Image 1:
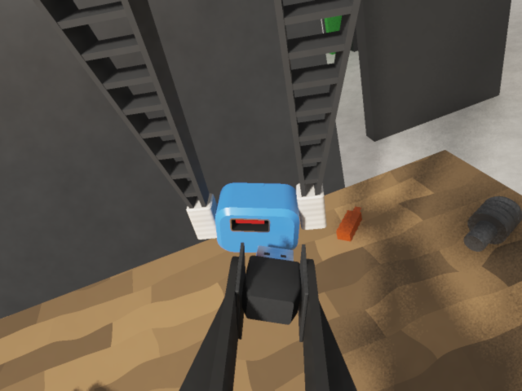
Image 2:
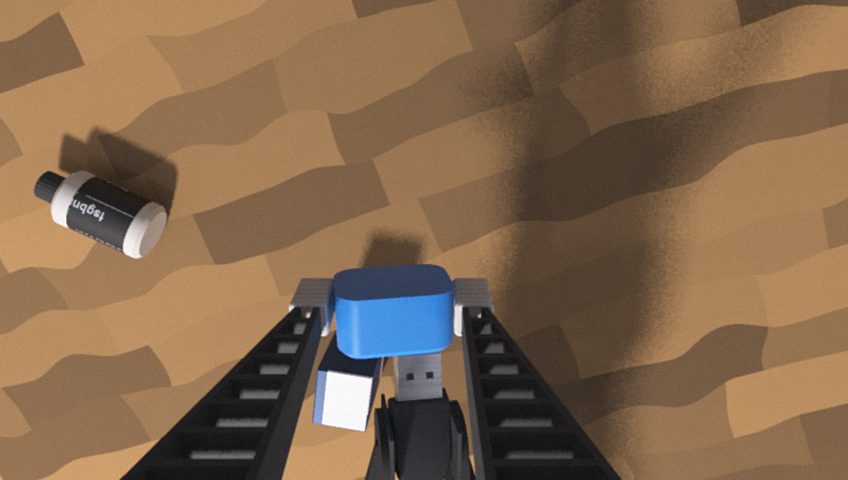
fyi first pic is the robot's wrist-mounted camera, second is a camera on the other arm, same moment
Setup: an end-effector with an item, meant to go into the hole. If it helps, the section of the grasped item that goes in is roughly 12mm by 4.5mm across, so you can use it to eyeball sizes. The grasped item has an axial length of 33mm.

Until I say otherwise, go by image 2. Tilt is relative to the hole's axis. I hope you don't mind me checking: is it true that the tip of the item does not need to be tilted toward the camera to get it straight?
No
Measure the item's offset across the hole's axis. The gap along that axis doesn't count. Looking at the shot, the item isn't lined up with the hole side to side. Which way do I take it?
Left
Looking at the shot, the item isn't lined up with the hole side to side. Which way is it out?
Right
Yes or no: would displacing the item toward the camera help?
Yes
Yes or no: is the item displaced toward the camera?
No
